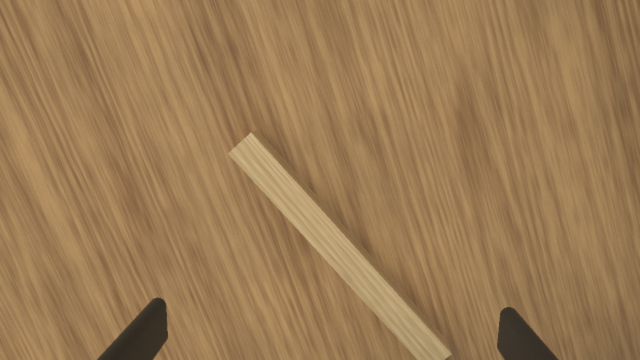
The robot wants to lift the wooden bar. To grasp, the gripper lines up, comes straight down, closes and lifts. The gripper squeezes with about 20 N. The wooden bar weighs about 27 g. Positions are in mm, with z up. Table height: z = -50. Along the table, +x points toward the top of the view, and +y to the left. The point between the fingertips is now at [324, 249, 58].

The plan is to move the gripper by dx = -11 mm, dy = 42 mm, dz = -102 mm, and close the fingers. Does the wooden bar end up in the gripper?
No

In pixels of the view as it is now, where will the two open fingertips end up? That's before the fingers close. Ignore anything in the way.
[165, 246] and [350, 250]

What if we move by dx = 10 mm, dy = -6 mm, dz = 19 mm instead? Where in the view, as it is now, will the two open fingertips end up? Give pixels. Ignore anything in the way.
[160, 318] and [547, 329]

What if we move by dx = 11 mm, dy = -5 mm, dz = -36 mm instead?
[213, 247] and [477, 253]

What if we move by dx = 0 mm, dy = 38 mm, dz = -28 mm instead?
[99, 280] and [367, 287]

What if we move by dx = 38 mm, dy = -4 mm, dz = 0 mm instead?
[173, 202] and [519, 209]

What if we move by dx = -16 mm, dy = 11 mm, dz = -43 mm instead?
[182, 303] and [428, 310]
